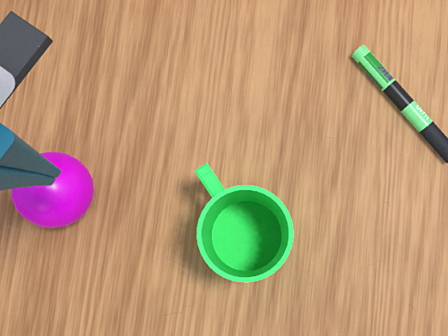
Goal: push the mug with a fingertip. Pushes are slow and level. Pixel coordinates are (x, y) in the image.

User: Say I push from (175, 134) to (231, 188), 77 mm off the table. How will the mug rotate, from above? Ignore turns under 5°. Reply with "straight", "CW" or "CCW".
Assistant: CW
